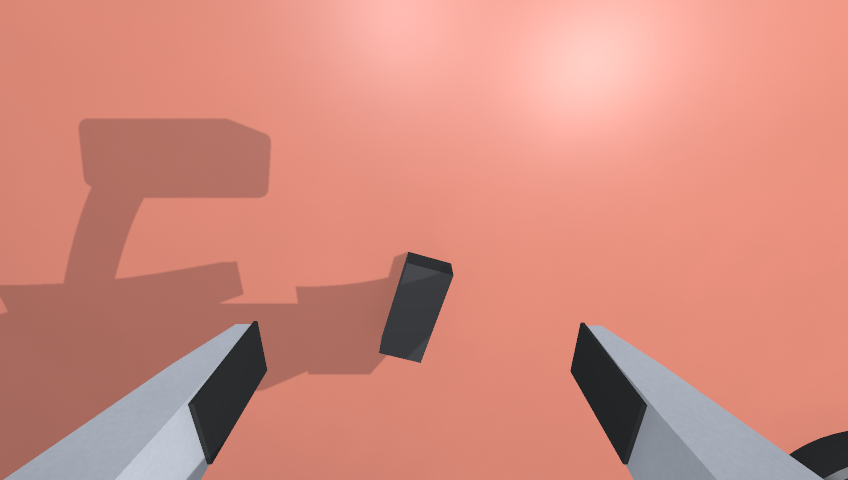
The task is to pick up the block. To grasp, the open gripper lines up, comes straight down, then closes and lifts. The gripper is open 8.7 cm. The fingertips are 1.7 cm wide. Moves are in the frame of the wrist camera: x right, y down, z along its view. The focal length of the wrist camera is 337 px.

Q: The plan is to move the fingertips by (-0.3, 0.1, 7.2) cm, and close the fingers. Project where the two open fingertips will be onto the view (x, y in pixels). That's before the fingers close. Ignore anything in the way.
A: (325, 302) and (502, 303)

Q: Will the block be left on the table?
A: No.

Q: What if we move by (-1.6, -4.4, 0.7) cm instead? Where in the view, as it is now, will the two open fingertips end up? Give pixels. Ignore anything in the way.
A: (222, 191) and (512, 193)

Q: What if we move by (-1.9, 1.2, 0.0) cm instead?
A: (195, 388) and (508, 389)

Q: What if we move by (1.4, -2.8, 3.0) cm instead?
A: (341, 244) and (576, 246)

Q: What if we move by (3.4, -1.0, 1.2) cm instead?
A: (388, 300) and (665, 302)

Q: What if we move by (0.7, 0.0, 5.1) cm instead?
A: (335, 308) and (537, 309)

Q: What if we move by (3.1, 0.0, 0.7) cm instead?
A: (377, 338) and (666, 339)
